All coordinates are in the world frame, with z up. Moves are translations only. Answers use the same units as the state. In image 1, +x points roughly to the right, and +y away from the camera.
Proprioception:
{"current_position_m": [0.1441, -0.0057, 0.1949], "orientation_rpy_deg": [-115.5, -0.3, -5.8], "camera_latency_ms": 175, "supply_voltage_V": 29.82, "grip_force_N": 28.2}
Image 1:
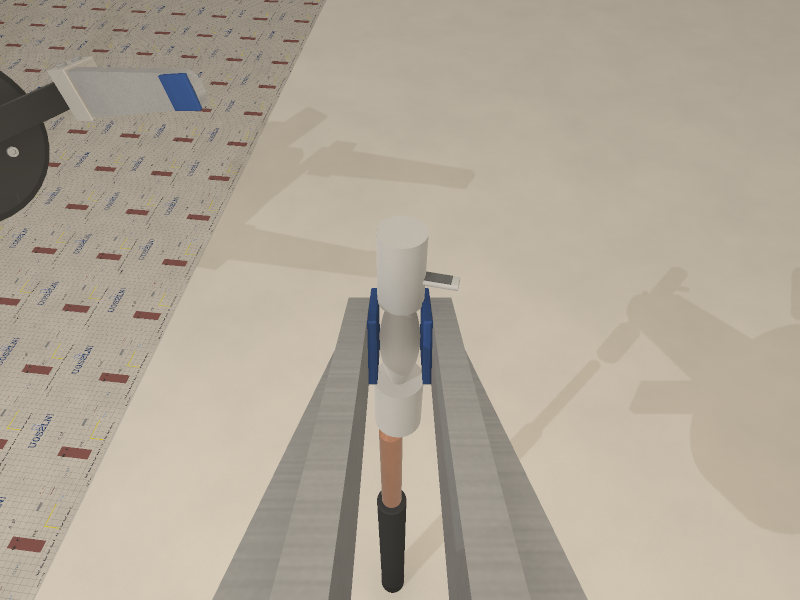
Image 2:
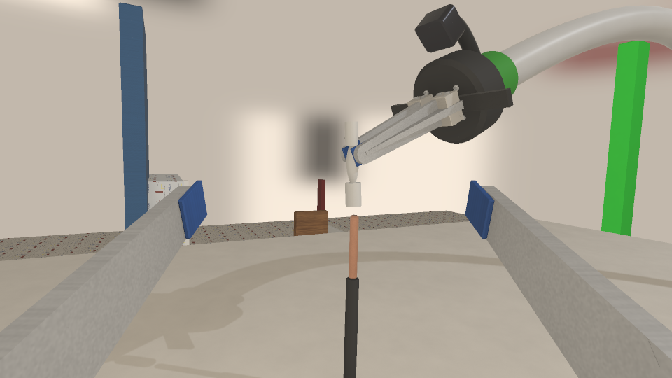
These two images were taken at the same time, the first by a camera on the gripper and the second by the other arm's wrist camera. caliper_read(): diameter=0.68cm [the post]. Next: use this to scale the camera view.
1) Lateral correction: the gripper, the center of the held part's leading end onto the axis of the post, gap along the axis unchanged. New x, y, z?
[0.1421, -0.0052, 0.1949]
